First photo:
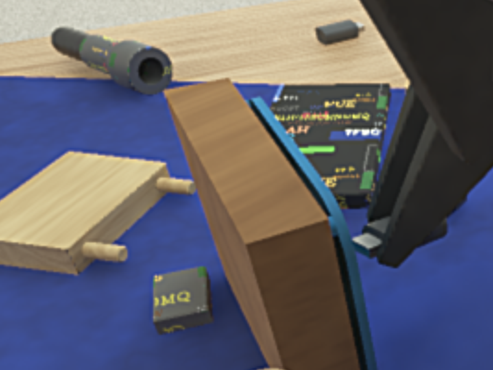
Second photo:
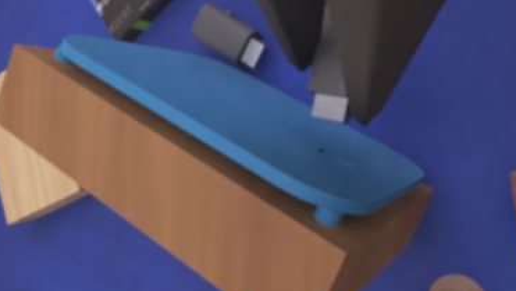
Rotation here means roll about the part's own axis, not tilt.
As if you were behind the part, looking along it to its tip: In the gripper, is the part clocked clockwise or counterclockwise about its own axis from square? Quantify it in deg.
clockwise, 11°
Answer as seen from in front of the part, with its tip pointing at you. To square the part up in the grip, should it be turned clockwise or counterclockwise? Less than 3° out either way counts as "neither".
clockwise
